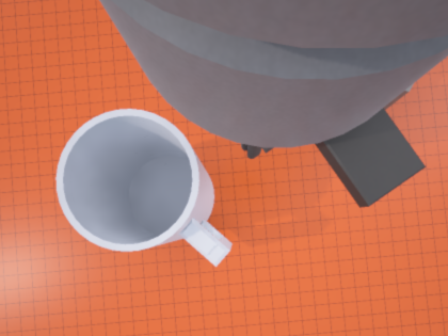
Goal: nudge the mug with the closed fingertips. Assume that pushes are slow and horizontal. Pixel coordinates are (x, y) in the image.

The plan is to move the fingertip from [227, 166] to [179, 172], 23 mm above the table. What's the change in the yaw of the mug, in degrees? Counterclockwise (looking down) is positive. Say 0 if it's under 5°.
21
